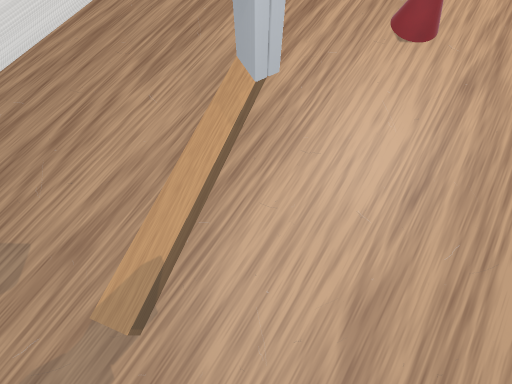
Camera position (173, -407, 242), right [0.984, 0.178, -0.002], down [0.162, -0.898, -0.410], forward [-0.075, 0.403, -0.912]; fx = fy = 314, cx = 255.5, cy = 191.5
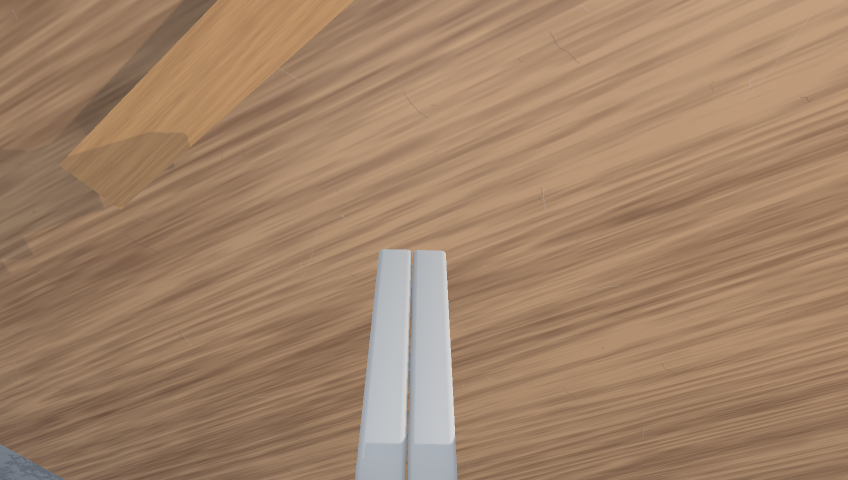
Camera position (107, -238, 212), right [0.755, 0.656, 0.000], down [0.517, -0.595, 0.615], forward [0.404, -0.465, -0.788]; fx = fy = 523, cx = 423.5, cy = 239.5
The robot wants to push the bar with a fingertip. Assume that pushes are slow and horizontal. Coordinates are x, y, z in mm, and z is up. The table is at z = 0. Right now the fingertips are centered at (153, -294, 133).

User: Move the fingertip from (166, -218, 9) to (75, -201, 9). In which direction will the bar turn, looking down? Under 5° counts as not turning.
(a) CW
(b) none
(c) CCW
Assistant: c
